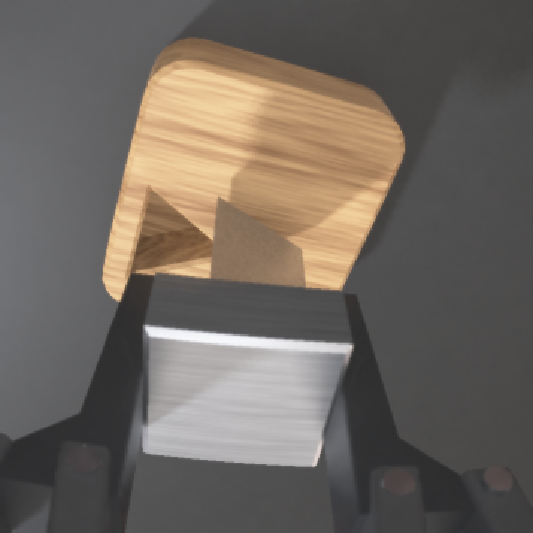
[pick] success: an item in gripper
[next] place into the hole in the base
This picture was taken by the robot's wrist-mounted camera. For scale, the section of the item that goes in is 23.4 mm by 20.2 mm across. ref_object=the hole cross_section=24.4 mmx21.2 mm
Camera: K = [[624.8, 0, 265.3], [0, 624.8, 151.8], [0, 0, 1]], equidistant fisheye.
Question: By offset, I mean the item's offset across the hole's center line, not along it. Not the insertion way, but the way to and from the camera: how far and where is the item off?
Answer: 2.9 mm too close to the camera

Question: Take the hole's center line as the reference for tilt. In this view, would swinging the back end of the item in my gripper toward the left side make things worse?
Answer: Yes

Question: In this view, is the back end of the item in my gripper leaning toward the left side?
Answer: Yes

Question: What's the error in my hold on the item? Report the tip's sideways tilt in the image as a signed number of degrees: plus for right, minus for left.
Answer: 3°

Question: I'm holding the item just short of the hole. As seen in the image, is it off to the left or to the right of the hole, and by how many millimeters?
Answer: To the right, 16.9 mm

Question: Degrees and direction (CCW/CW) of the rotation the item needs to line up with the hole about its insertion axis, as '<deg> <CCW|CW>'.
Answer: 10 CW

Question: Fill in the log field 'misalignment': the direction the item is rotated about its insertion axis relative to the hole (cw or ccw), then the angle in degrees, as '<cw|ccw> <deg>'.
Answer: ccw 10
